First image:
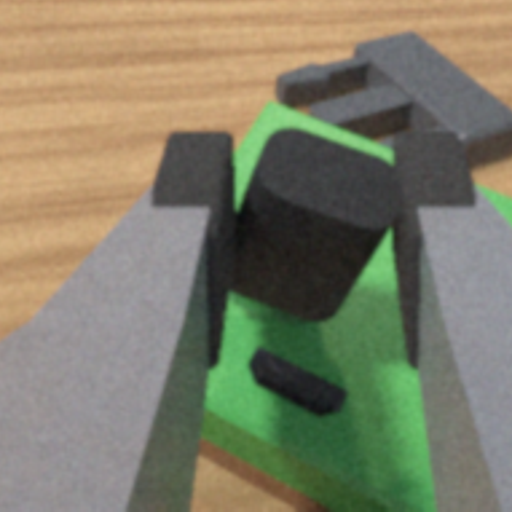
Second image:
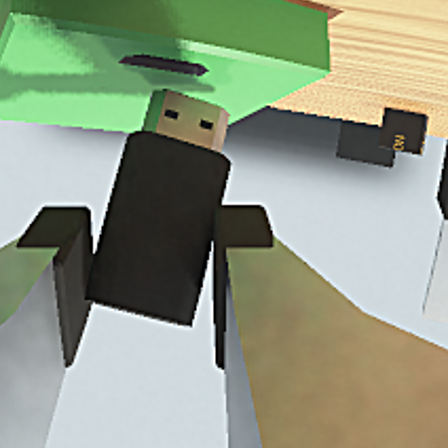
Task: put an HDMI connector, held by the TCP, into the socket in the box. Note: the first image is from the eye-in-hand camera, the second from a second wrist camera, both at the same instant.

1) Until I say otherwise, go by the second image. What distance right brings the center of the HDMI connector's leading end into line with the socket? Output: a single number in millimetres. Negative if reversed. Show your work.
Tip at (191, 101), socket at (166, 64)
Gap along the axis ≈ 2.9 mm
Pushed straight in, it lands at (192, 86)
Its miss has a component of 25.6 px right
Scale that way ≈ 6.03 px/mm
Offset = 25.6 / 6.03 = 4.2 mm
Final answer: -4.2
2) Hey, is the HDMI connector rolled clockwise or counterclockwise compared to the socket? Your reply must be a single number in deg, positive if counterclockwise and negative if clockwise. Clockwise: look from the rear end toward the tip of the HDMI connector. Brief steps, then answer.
Across its tip, its midline runs from (153, 89) to (229, 113)
Matched to the socket, that would run from (155, 86) to (226, 116)
So it's rolled about 13° counterclockwise
Final answer: 13
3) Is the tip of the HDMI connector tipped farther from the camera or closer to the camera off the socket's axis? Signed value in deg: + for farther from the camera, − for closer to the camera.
5
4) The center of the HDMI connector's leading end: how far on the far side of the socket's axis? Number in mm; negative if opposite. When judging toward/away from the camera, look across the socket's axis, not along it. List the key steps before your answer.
The second image: tip at (191, 101), socket at (166, 64)
The first image: tip at (268, 301), socket at (294, 384)
Let g be the gap along the axis, d the offset away from the second image's camera, and s the offset to the right in the second image
s ≈ 4.2 mm
In the second image it looks 6.4 mm out along the axis: 0.93 g + 0.37 d - 0.01 s = 6.4
In the first image it looks 10.7 mm out along the axis: 0.4 g + 0.91 d + 0.07 s = 10.7
Solving: g = 2.9 mm, d = 10.2 mm
Final answer: 10.2
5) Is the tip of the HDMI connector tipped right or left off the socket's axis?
Right
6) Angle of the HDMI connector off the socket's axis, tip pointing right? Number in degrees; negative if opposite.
14
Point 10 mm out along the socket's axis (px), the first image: (293, 349)
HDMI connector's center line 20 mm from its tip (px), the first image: (299, 240)
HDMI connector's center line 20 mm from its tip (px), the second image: (163, 210)
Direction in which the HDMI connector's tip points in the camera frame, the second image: [0.23, -0.96, 0.17]
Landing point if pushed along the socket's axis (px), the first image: (269, 311)
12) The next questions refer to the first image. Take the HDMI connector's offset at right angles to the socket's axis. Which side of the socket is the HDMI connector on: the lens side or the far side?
the far side
